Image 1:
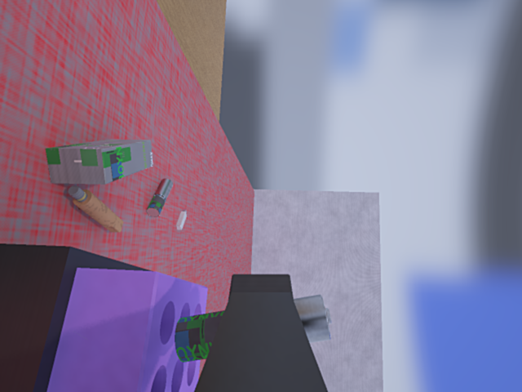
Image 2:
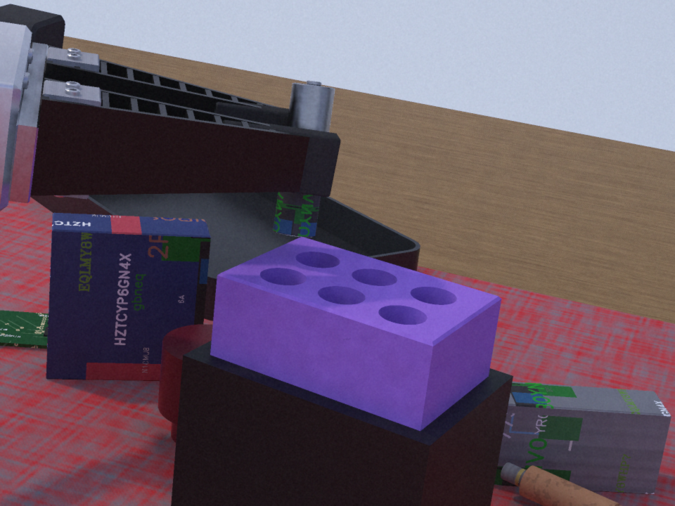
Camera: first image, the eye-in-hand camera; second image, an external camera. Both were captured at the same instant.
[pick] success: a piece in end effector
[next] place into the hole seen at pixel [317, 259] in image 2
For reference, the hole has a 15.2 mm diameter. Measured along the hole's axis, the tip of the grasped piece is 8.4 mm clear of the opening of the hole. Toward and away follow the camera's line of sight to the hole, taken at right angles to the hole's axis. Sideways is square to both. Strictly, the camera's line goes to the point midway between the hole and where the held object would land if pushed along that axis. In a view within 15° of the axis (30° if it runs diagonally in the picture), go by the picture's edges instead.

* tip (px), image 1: (182, 339)
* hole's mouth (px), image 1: (167, 322)
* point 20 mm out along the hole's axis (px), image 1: (220, 325)
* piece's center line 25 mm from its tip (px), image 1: (252, 328)
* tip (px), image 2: (294, 233)
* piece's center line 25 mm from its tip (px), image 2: (303, 160)
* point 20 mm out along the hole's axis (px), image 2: (324, 203)
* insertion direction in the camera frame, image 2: [-0.11, 0.93, 0.34]
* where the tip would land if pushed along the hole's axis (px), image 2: (291, 257)
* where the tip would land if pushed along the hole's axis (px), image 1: (158, 337)

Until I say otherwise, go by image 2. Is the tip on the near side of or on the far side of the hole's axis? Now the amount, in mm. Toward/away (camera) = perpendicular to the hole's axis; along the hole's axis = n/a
0.5 mm to the near side

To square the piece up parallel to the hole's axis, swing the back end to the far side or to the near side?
near side

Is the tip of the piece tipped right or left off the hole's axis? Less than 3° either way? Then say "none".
none

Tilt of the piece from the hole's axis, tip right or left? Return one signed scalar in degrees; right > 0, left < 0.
-1

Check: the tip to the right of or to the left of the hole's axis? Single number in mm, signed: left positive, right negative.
8.9

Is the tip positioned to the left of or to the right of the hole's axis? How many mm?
8.9 mm left

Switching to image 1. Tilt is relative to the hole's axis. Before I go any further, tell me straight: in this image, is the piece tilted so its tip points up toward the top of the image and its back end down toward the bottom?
No

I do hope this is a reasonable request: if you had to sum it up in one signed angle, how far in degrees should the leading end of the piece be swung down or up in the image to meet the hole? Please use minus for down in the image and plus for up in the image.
+11°
